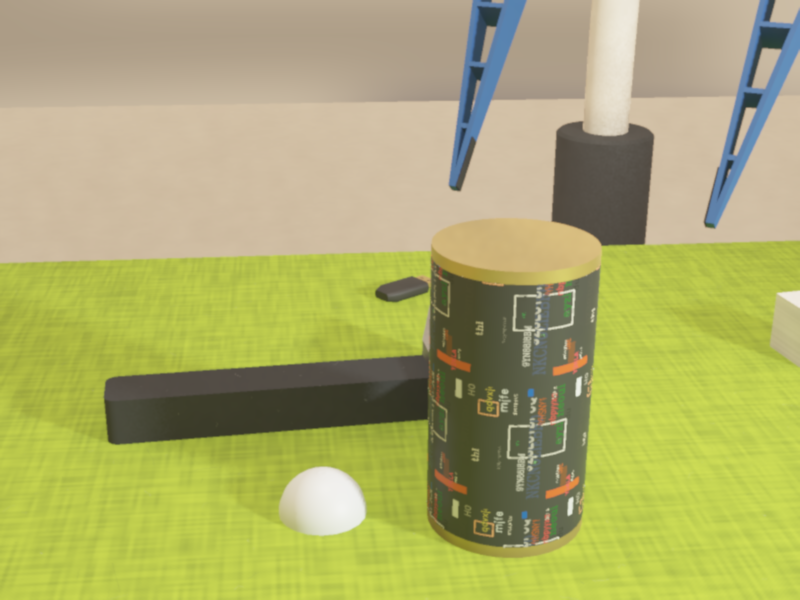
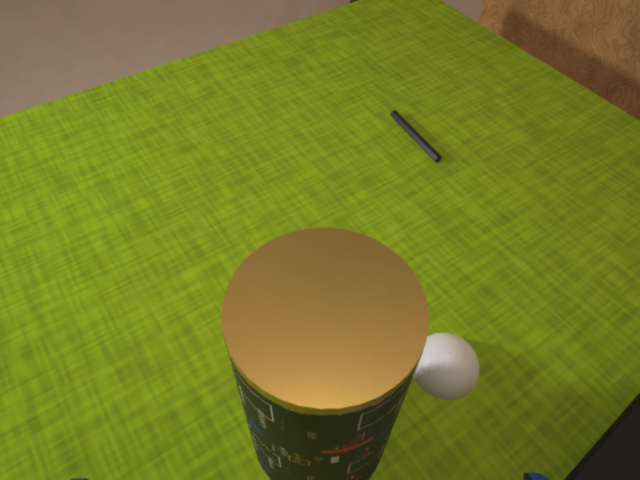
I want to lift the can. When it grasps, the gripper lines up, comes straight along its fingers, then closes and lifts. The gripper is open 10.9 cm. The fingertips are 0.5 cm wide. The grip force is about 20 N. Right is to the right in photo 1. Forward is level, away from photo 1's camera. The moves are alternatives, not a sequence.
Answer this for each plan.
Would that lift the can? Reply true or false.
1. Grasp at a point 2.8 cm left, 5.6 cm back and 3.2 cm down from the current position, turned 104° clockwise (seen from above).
true
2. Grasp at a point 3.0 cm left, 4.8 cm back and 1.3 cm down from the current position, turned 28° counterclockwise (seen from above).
true
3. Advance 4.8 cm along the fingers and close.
false
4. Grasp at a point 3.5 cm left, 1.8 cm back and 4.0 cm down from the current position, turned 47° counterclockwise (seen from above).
false
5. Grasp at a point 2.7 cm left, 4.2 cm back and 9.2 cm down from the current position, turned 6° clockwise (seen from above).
true
